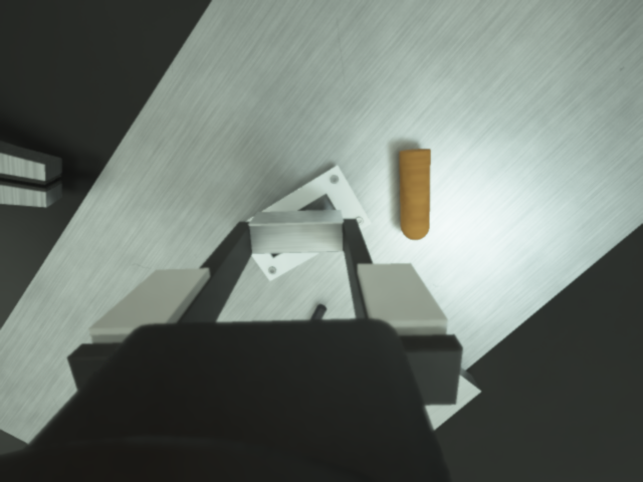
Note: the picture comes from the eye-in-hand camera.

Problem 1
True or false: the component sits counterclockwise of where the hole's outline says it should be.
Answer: False.
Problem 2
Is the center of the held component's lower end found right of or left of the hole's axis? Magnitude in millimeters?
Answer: right, 0.2 mm
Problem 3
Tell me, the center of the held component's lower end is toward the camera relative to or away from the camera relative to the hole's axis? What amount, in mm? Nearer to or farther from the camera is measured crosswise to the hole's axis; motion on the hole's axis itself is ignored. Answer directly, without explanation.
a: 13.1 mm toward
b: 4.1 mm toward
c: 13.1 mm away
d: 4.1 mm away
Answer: b
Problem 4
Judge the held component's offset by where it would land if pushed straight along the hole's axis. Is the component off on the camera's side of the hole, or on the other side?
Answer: the camera's side
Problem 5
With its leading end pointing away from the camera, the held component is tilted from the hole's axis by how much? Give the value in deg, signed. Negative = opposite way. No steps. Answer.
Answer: 0.0
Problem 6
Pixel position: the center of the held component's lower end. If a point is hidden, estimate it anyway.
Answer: x=299, y=223
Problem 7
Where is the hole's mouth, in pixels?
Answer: x=298, y=227
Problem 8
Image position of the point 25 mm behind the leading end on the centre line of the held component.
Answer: x=296, y=237
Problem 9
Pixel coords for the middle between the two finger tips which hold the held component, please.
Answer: x=298, y=233
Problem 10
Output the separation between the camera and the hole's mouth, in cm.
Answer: 20.2 cm
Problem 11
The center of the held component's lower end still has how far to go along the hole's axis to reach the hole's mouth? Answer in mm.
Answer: 7.4 mm
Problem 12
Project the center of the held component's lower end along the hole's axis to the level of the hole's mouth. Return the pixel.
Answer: x=300, y=220
